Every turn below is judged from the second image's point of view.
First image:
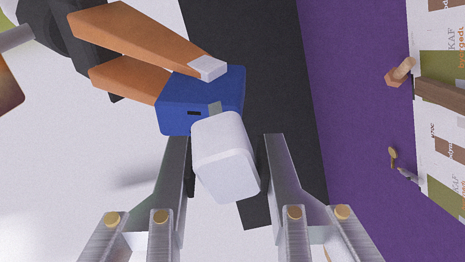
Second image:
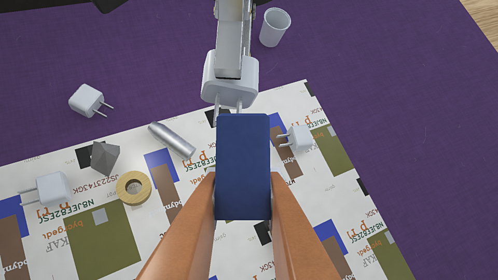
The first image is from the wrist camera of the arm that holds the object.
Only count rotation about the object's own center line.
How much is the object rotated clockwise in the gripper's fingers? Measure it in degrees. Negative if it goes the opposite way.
17
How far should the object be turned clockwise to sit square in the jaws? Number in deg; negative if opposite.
-17
